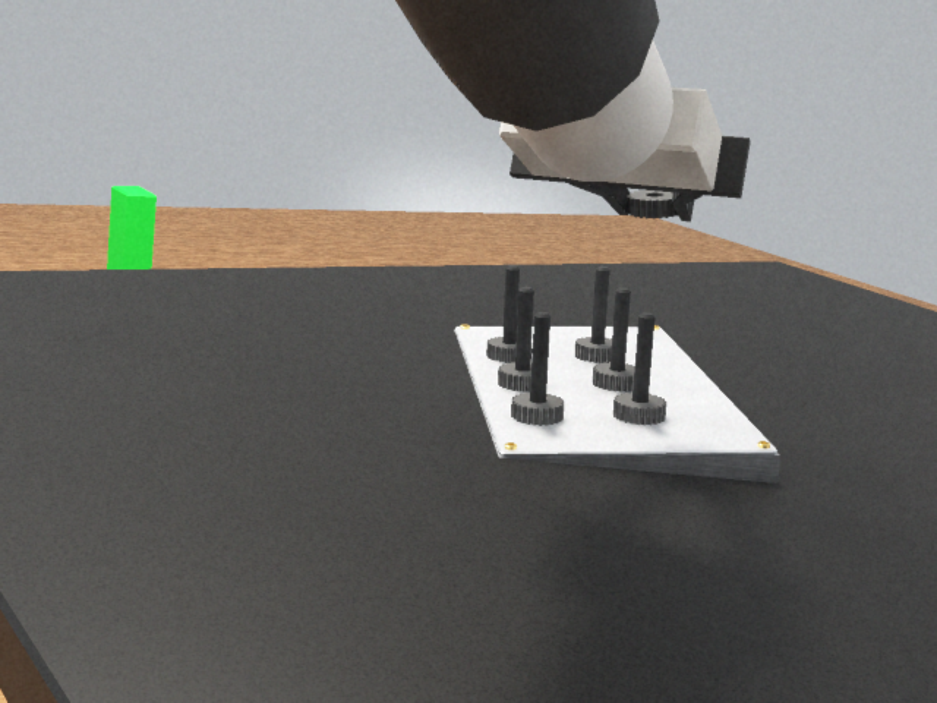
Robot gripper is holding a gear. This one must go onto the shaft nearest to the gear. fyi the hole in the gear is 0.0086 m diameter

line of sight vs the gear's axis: 77.0°
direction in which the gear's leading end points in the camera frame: [0.04, 0.94, 0.33]
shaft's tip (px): (647, 313)
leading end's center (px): (654, 212)
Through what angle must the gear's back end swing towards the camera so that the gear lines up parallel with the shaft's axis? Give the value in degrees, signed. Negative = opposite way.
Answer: -3.4
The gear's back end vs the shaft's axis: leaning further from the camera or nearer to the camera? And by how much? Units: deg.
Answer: 3.4° nearer
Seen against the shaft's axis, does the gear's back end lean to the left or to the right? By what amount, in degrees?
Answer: 4.0° left
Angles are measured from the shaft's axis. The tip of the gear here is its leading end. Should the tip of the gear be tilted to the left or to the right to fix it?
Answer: The tip should be tilted to the left.
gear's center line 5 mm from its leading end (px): (654, 201)
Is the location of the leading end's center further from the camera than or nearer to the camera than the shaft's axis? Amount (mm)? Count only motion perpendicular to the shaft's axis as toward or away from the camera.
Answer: Hard to tell from this view: somewhere between 2.0 mm nearer and 11.0 mm further. I'd look again from closer, or from another side.
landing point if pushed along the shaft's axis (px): (646, 313)
